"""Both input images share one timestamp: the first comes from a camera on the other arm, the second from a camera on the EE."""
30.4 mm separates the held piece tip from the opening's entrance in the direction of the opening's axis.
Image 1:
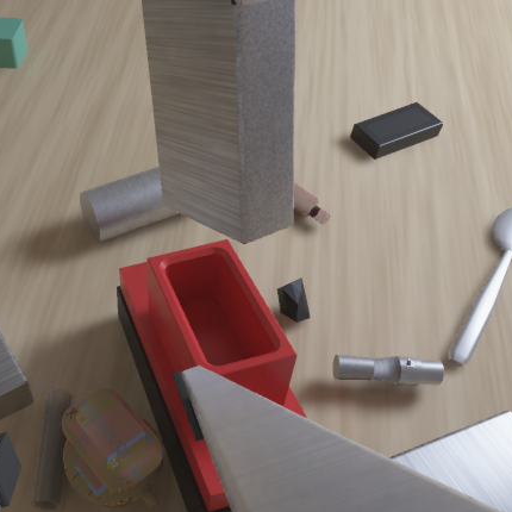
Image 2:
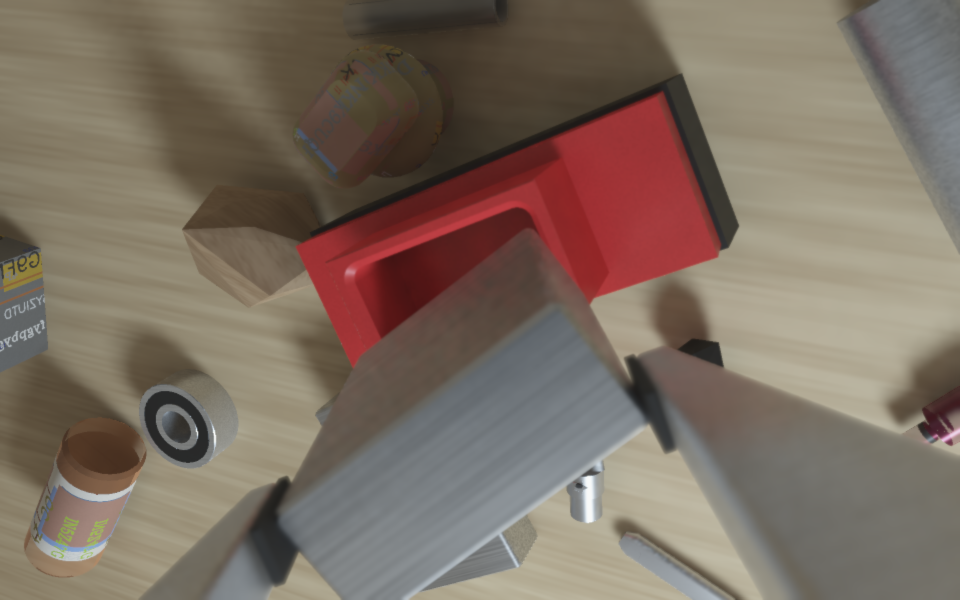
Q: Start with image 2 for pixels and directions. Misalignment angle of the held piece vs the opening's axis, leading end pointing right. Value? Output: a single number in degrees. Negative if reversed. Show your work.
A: Leading end at x=470, y=329
50 mm back along its center line: x=465, y=395
If it were straight, that would be at x=384, y=423
The difference has a component of 76.6 px right
At about 5.3 px/mm, that's 76.6 / 5.3 = 14.5 mm
Its tail end leans asin(14.5 / 50) = 17° that way, so its leading end points left
=> -17
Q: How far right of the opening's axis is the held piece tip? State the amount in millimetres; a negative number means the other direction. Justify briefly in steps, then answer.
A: Leading end at x=470, y=329, opening at x=450, y=284
Gap along the axis ≈ 30.4 mm
Pushed straight in, it lands at x=506, y=290
Its miss has a component of 56.1 px right
Scale that way ≈ 3.62 px/mm
Offset = 56.1 / 3.62 = 15.5 mm
=> 15.5
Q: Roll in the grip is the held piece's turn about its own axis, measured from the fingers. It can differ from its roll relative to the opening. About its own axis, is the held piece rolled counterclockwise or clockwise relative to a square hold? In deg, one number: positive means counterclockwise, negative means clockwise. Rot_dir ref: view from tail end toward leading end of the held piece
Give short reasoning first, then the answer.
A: Across its leading end, its midline runs from x=387, y=392 to x=556, y=264
Square in the fingers, that would run from x=371, y=365 to x=572, y=293
So it's rolled about 18° counterclockwise
=> 18
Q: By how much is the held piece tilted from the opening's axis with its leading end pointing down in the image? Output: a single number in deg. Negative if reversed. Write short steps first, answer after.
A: Leading end at x=470, y=329
50 mm back along its center line: x=465, y=395
If it were straight, that would be at x=384, y=423
The difference has a component of 33.0 px up in the image
At about 5.08 px/mm, that's 33.0 / 5.08 = 6.5 mm
Its tail end leans asin(6.5 / 50) = 7° that way, so its leading end points down in the image
=> 7
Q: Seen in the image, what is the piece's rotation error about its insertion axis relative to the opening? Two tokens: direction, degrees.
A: anticlockwise 15
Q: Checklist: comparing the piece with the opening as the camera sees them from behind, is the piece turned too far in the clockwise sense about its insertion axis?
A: No
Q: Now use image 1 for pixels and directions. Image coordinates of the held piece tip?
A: x=223, y=215
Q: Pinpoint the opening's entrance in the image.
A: x=216, y=302
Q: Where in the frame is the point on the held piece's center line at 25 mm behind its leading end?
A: x=220, y=147
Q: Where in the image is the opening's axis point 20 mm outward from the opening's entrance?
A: x=219, y=265
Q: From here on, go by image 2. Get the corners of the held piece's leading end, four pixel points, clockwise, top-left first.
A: x=360, y=359, x=529, y=229, x=583, y=298, x=414, y=425
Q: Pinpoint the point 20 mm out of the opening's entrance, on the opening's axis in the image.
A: x=424, y=308
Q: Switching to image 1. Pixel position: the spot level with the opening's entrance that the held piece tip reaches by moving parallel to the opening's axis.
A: x=218, y=273
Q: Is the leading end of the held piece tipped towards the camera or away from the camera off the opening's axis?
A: towards
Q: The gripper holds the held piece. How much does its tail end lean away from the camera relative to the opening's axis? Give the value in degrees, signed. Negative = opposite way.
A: 17
